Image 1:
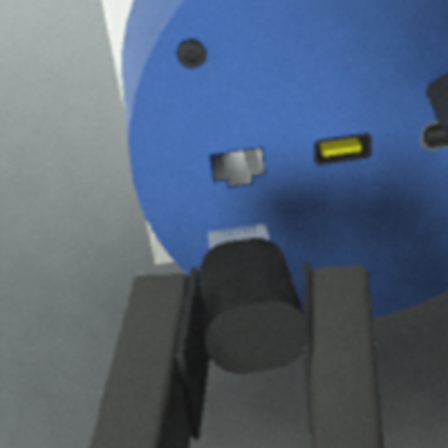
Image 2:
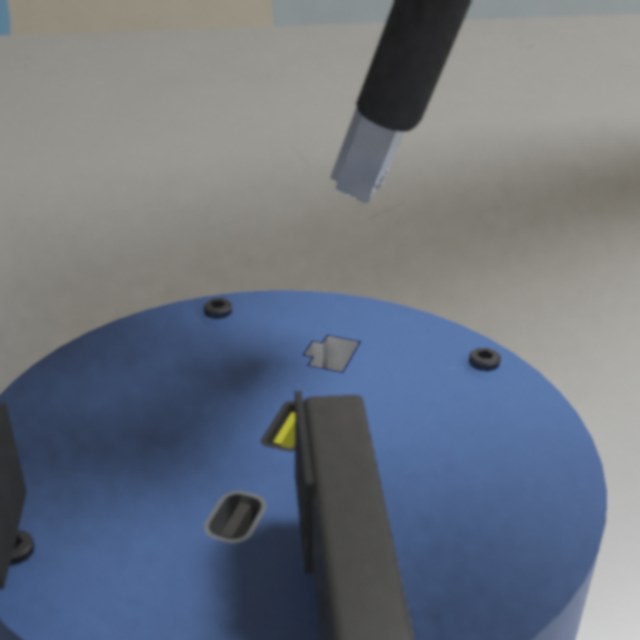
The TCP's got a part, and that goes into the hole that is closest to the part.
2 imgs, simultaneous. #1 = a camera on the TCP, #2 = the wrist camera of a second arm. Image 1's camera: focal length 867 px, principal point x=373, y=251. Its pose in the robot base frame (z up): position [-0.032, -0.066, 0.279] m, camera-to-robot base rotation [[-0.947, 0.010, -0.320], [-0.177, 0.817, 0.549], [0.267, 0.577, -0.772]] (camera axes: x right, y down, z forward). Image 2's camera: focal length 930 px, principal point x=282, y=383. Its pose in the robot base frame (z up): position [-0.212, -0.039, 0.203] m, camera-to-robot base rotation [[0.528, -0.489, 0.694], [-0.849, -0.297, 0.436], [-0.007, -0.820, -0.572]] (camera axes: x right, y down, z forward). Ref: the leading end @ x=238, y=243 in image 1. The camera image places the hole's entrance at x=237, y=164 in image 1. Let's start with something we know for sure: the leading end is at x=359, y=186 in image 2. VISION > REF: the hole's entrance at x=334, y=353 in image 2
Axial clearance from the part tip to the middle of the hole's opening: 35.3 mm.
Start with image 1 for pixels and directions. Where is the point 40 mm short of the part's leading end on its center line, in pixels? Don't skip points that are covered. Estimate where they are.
x=253, y=317
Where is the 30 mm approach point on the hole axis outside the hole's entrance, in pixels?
x=258, y=234
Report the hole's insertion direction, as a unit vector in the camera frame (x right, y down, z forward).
[-0.27, -0.58, 0.77]
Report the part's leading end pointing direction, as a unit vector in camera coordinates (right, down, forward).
[-0.20, -0.31, 0.93]
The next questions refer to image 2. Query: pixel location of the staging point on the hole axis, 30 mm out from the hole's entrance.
x=338, y=220
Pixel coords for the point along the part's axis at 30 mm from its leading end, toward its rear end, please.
x=420, y=32
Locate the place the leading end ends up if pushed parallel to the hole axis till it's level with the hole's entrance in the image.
x=352, y=344
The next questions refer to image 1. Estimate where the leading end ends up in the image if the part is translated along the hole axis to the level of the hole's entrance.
x=216, y=158
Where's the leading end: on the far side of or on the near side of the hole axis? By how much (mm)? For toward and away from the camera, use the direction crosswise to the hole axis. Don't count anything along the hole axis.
near side, 3.0 mm
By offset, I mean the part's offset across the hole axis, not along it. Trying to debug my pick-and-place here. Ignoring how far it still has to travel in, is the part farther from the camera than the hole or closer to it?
Closer
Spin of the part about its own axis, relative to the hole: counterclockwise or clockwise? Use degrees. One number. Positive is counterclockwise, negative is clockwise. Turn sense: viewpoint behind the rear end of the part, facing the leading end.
0
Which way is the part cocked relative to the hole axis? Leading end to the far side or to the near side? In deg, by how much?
far side, 18°
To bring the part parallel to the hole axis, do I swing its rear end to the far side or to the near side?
far side
